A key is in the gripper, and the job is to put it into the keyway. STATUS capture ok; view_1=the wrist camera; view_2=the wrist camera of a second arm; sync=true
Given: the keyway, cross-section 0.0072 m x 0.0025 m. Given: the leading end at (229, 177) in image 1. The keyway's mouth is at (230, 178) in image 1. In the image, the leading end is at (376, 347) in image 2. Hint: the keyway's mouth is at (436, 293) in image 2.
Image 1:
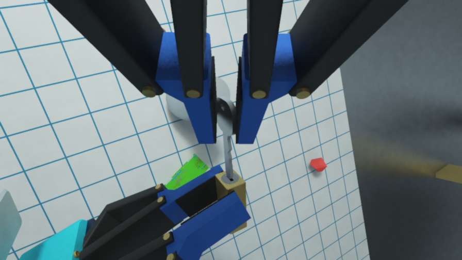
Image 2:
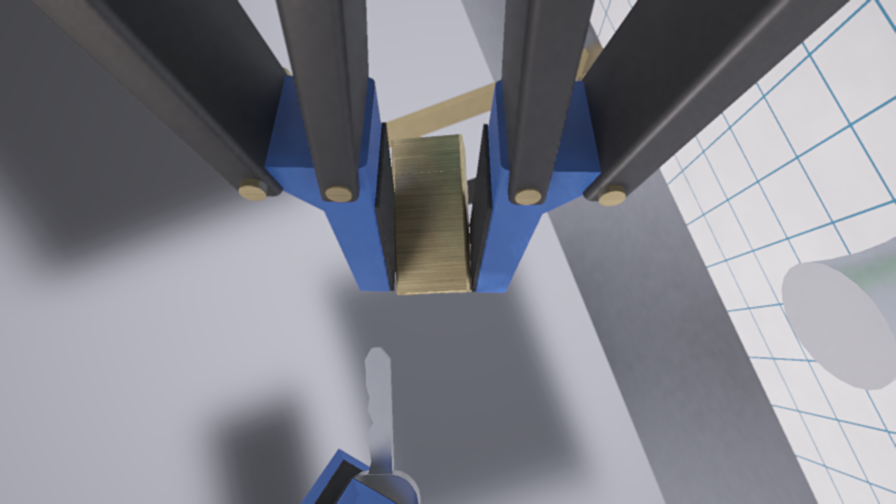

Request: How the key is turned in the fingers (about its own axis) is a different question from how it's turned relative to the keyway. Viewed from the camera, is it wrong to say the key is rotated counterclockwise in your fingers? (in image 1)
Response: No
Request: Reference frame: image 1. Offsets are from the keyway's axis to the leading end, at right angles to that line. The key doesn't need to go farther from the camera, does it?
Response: Yes, it does.
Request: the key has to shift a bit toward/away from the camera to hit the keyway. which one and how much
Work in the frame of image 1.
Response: away, 17 mm
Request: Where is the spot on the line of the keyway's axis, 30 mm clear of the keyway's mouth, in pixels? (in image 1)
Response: (227, 140)
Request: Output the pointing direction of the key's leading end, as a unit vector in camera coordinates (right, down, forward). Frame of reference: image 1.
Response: [0.05, 0.89, 0.44]
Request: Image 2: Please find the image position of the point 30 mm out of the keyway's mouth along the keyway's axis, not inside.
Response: (441, 404)
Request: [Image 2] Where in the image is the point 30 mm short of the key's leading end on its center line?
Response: (379, 466)
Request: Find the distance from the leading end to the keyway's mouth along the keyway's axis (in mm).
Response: 14 mm
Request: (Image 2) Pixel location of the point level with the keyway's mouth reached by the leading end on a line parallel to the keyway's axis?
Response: (374, 295)
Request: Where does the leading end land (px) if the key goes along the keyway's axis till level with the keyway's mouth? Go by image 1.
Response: (230, 194)
